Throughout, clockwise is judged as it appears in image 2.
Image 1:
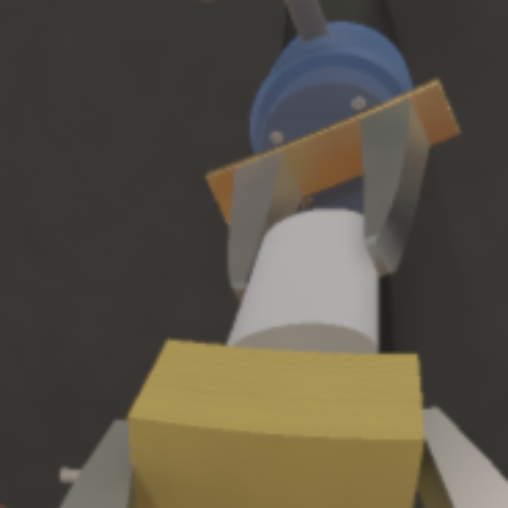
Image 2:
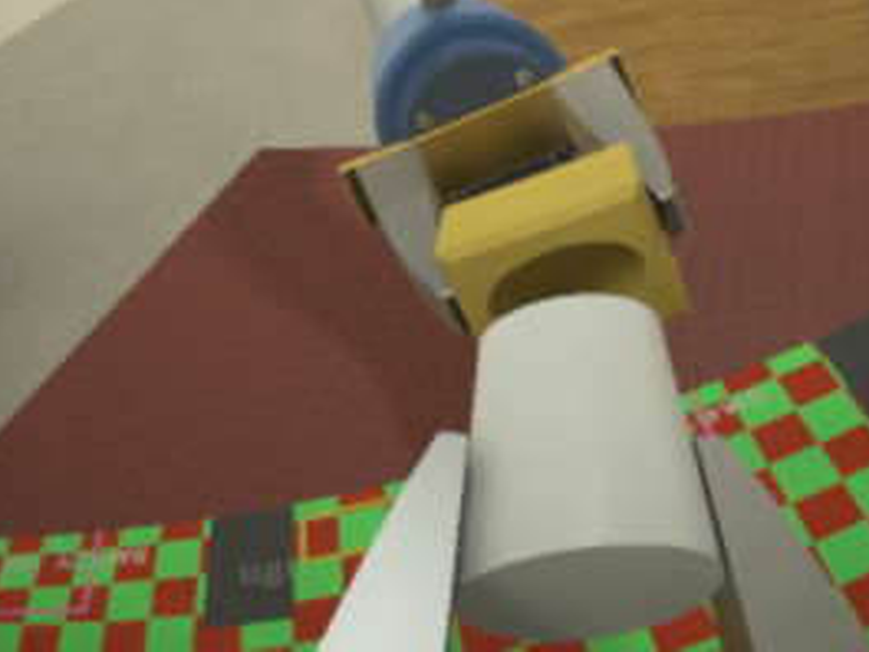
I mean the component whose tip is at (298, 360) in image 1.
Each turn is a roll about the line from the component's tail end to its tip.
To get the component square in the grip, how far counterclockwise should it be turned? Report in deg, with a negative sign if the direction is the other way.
-13

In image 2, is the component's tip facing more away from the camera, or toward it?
Away

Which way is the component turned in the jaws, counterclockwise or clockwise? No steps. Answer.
Counterclockwise
